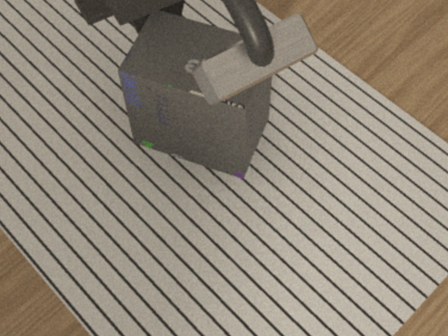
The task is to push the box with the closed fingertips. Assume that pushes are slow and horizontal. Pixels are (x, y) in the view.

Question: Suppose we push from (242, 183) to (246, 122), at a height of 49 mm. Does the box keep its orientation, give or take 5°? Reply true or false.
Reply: false
